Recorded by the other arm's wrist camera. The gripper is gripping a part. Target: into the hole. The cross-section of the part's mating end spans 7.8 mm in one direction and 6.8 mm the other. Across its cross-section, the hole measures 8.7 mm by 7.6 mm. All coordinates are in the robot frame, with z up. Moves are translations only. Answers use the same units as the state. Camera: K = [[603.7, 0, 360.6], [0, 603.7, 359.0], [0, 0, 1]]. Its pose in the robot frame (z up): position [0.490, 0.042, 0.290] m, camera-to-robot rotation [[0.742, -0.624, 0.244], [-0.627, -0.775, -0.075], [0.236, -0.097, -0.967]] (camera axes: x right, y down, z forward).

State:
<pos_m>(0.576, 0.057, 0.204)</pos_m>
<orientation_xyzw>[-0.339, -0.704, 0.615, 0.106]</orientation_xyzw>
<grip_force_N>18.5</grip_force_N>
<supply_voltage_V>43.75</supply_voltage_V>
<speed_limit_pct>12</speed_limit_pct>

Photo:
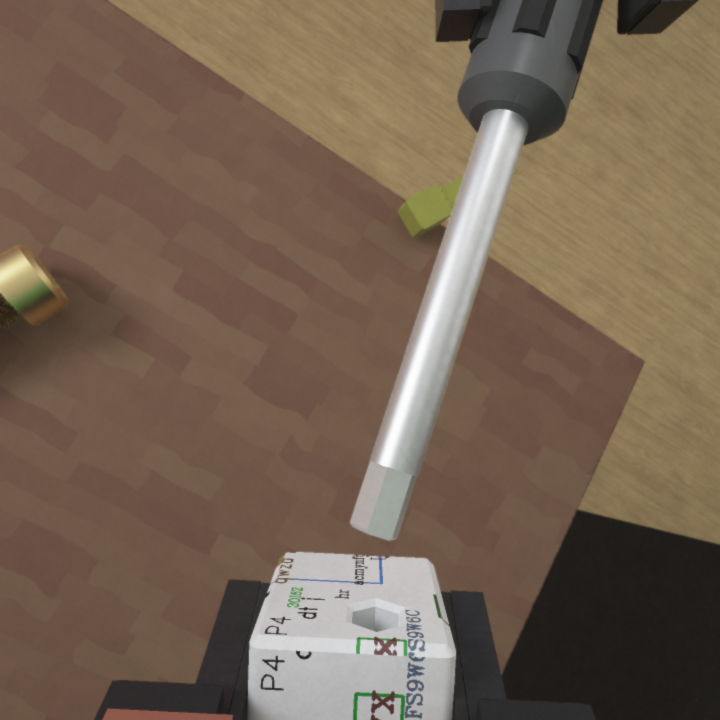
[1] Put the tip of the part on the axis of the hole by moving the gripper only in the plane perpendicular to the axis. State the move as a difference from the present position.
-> (0.002, -0.001, -0.004)
